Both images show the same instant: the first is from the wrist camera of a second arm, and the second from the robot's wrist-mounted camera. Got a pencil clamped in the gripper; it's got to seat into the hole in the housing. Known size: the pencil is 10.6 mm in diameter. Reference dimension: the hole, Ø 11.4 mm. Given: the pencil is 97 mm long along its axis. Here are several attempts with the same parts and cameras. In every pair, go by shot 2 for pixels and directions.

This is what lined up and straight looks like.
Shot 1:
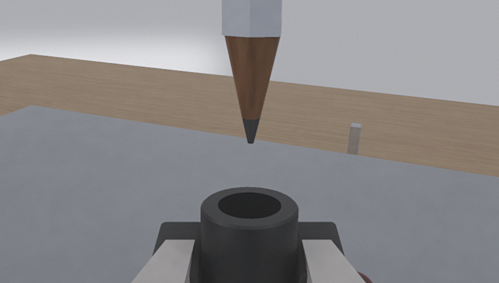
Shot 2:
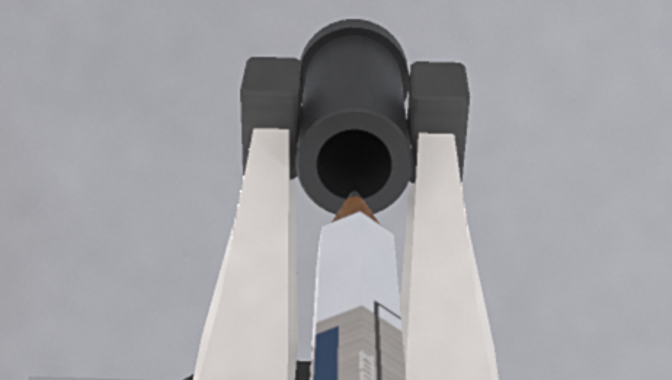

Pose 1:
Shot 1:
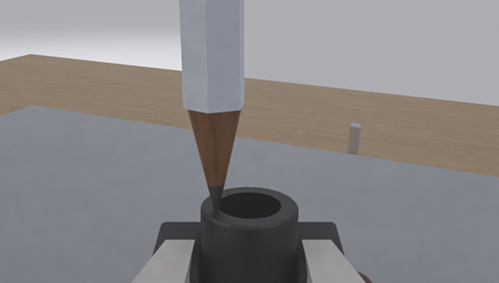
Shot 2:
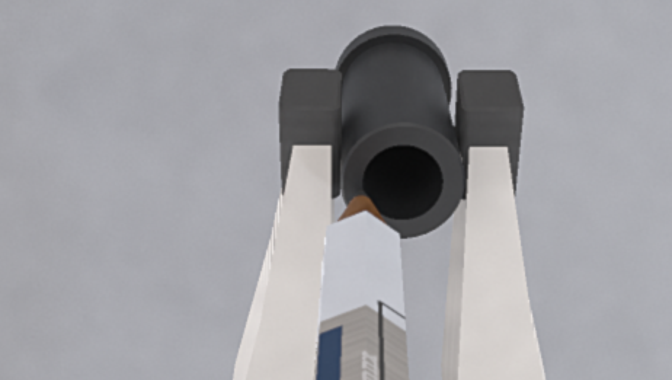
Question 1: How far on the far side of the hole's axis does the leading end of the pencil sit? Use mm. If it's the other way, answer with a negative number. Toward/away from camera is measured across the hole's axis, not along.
1.1
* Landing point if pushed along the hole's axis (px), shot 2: [360, 193]

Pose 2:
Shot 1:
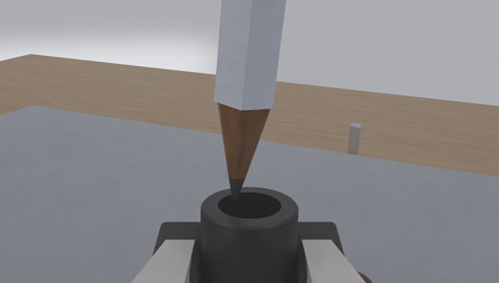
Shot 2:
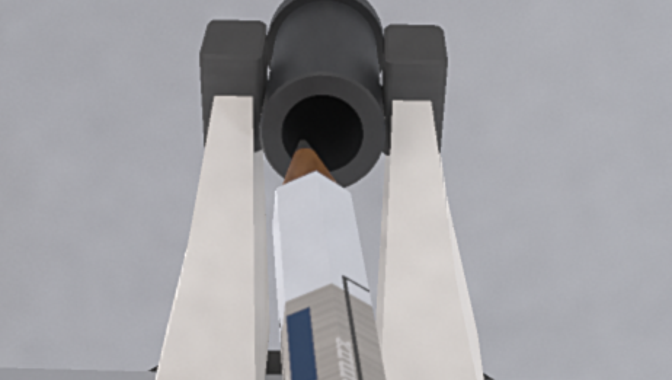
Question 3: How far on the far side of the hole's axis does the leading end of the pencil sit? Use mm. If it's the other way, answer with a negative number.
1.0
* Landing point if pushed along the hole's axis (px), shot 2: [303, 139]
